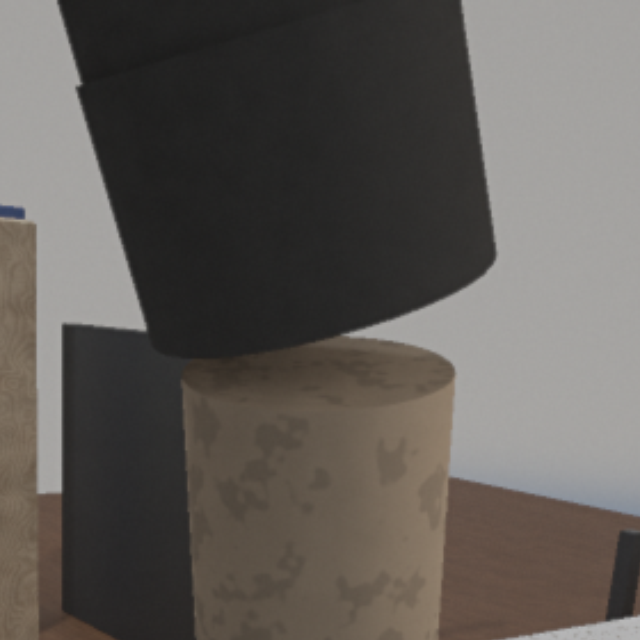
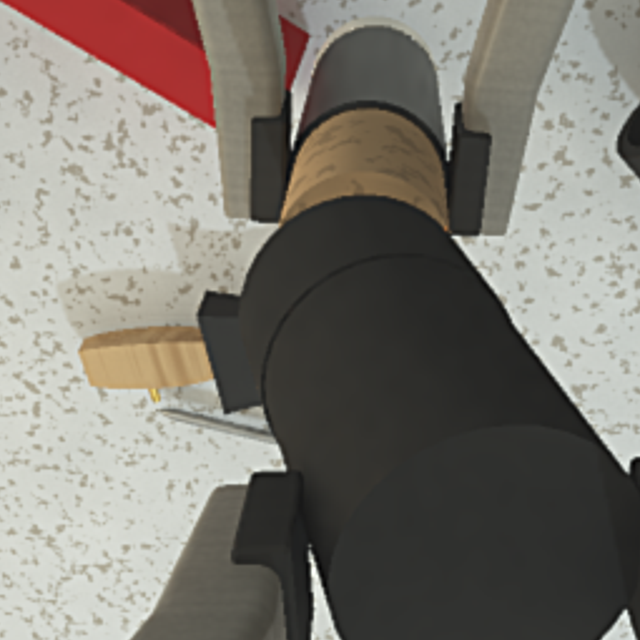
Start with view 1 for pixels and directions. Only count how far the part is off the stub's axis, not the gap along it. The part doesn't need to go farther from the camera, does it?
No, it doesn't.
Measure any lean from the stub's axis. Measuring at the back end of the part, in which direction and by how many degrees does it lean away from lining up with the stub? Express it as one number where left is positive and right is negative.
+13.1°
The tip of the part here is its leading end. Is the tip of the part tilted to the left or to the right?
The tip is tilted to the right.
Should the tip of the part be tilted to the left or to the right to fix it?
The tip should be tilted to the left.
